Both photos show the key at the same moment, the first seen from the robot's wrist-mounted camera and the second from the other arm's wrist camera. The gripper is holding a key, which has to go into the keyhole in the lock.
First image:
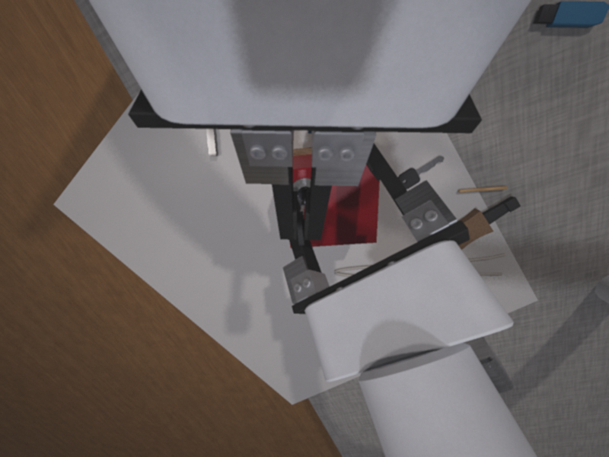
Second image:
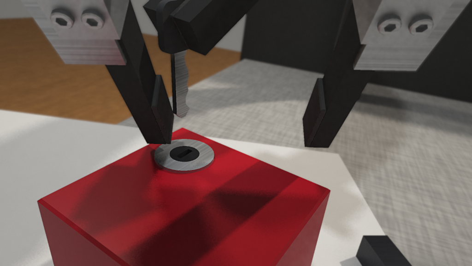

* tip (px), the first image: x=303, y=203
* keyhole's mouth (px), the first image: x=305, y=193
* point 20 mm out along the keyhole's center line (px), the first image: x=304, y=202
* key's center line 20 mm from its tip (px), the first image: x=302, y=214
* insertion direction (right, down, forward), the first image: [0.07, -0.49, 0.87]
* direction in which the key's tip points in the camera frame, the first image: [0.06, -0.53, 0.85]
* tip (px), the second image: x=181, y=116
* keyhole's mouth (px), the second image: x=184, y=153
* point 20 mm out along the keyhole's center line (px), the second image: x=184, y=116
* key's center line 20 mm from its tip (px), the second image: x=180, y=74
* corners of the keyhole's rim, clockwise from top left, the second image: x=175, y=156, x=188, y=149, x=192, y=151, x=180, y=158
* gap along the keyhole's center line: 20 mm
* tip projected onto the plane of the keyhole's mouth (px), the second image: x=181, y=153
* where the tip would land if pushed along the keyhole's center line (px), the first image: x=304, y=195
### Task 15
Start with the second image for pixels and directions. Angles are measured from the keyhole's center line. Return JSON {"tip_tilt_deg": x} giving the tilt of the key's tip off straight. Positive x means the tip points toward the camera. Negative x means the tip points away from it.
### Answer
{"tip_tilt_deg": -2}
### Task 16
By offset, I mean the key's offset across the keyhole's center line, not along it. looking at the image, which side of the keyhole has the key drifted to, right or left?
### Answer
left
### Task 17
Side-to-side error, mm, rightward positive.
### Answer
-1 mm
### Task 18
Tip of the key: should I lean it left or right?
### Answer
Left.
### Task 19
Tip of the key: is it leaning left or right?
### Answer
Right.
